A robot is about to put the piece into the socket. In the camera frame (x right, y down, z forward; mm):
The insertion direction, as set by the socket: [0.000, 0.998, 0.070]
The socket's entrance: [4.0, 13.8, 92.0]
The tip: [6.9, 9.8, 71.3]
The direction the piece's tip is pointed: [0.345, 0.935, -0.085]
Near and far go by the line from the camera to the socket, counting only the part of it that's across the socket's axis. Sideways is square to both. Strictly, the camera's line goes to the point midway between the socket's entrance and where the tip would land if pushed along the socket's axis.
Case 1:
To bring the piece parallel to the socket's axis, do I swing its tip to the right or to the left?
left
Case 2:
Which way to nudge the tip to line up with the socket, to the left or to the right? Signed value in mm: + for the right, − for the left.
-4
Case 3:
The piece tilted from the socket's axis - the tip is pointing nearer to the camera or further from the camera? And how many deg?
nearer, 8°
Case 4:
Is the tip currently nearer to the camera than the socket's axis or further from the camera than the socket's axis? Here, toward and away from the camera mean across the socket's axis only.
nearer
